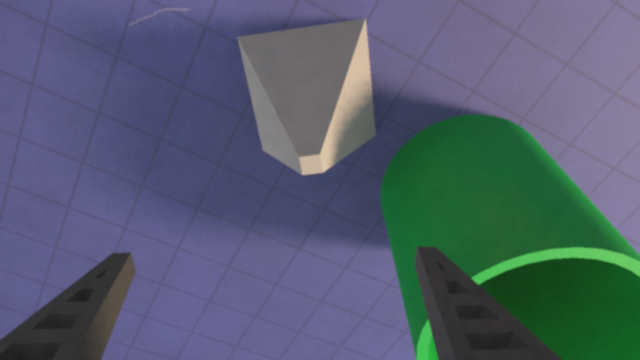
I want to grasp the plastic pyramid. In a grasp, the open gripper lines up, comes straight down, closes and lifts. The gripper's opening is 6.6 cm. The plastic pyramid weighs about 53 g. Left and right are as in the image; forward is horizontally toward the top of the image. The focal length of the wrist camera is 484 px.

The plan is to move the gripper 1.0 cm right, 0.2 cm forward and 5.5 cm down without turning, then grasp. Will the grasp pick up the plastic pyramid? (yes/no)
yes
